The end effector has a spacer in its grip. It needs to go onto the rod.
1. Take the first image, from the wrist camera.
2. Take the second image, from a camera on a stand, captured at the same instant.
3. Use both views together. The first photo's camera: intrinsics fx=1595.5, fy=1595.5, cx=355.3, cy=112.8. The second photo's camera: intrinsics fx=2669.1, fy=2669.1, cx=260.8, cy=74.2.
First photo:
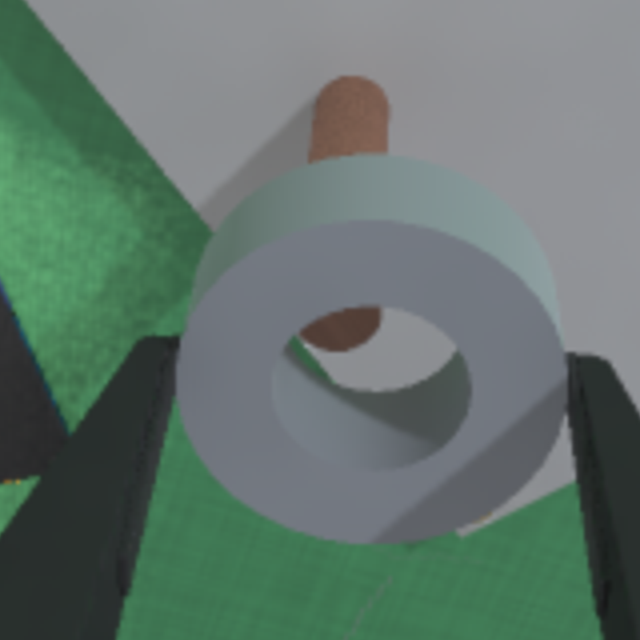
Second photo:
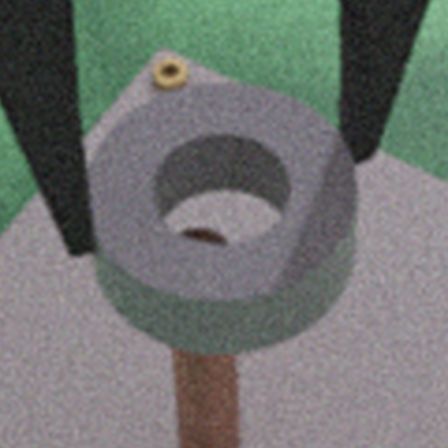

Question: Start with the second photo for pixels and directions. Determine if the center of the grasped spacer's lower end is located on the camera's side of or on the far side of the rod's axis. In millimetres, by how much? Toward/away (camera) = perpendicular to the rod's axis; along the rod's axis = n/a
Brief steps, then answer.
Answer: The second photo: leading end at (223, 245), rod at (197, 255)
The first photo: leading end at (374, 314), rod at (335, 312)
Let g be the gap along the axis, d the offset away from the second photo's camera, and s the offset to the right in the second photo
s ≈ 4.0 mm
In the second photo it looks 1.3 mm out along the axis: 0.59 g + 0.81 d - 0.01 s = 1.3
In the first photo it looks -0.1 mm out along the axis: 0.54 g - 0.81 d + 0.23 s = -0.1
Solving: g = 0.3 mm, d = 1.4 mm
So: far side, 1.4 mm
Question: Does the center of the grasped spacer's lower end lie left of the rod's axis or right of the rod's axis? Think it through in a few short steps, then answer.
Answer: Leading end at (223, 245), rod at (197, 255)
Gap along the axis ≈ 0.2 mm
Pushed straight on, it lands at (224, 246)
Its miss has a component of 27.0 px right
Scale that way ≈ 6.71 px/mm
Offset = 27.0 / 6.71 = 4.0 mm
So: right
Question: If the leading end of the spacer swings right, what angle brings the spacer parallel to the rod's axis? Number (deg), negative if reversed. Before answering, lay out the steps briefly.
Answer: Leading end at (223, 245)
10 mm back along its center line: (222, 204)
If it were straight, that would be at (221, 204)
The difference has a component of 0.3 px right
At about 6.84 px/mm, that's 0.3 / 6.84 = 0.0 mm
Its rear end leans asin(0.0 / 10) = 0° that way
So: 0
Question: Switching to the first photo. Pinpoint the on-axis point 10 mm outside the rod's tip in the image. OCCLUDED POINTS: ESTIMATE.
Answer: (330, 365)
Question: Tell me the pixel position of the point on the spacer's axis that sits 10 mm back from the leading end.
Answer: (372, 367)
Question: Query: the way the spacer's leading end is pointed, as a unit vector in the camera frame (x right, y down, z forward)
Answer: [0.03, -0.44, 0.90]
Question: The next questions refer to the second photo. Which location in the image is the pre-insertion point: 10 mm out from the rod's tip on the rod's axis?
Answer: (194, 215)
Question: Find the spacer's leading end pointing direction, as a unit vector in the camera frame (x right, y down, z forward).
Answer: [0.02, 0.64, 0.77]
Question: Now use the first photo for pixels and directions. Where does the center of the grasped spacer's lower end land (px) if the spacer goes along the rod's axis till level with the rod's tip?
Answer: (374, 313)
